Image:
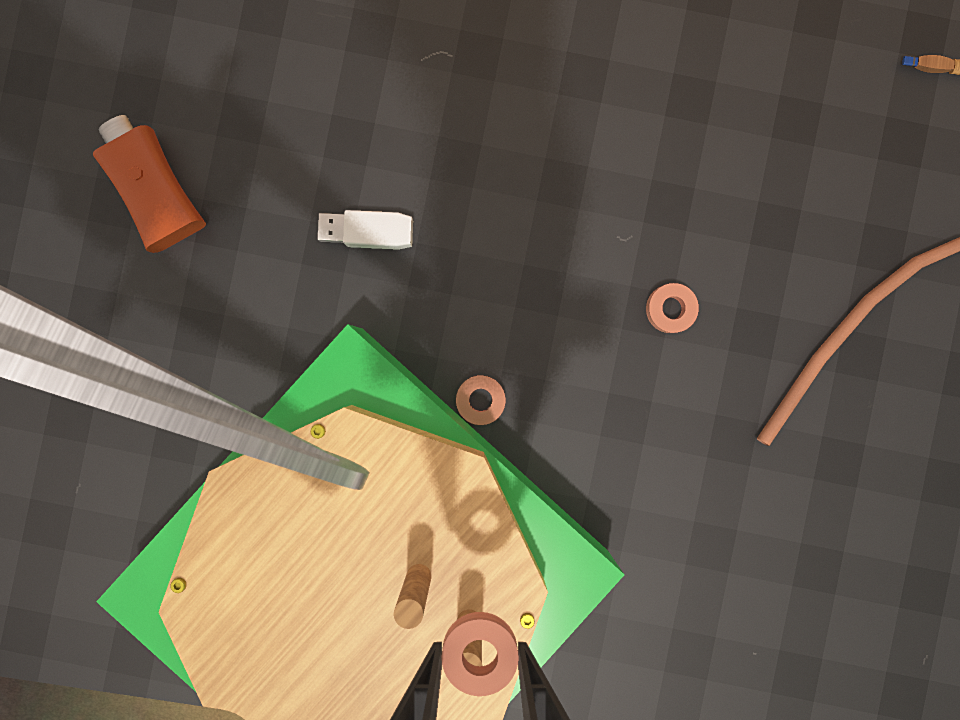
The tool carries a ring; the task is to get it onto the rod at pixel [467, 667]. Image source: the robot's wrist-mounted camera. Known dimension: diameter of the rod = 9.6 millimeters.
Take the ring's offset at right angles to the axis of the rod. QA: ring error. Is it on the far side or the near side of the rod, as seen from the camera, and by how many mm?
Near side, 13.8 mm
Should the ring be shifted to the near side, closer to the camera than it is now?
No
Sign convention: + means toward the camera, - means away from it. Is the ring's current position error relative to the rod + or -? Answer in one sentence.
The error is +.
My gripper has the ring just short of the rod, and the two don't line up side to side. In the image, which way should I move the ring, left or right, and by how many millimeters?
Left, 3.8 mm
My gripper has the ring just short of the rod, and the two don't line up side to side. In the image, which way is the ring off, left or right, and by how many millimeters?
Right, 3.8 mm
